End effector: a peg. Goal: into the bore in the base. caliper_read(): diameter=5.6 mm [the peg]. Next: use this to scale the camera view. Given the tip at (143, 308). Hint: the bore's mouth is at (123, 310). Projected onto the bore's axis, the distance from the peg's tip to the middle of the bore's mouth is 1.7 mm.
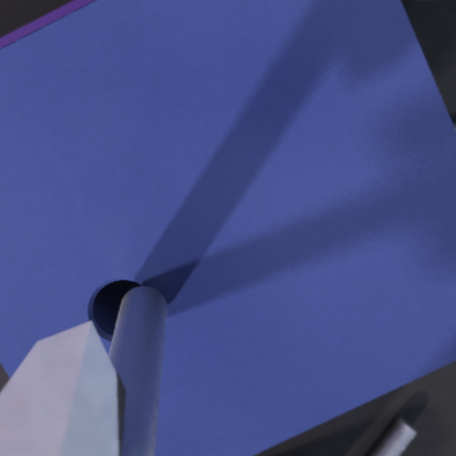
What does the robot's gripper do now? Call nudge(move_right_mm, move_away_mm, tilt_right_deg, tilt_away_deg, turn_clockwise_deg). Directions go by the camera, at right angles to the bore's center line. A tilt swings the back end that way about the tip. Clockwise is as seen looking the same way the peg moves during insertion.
nudge(-2.5, 1.0, 5, 2, 0)

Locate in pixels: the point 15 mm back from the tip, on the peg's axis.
(134, 364)

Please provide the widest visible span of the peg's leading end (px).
47

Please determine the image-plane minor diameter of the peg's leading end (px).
44

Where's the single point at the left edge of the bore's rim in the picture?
(92, 311)

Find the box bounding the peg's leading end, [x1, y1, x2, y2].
[120, 286, 167, 330]

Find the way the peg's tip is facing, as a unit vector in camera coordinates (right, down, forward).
[0.04, -0.16, 0.99]

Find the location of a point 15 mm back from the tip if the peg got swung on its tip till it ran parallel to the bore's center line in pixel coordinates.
(147, 370)

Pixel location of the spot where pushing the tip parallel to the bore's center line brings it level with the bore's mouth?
(143, 302)
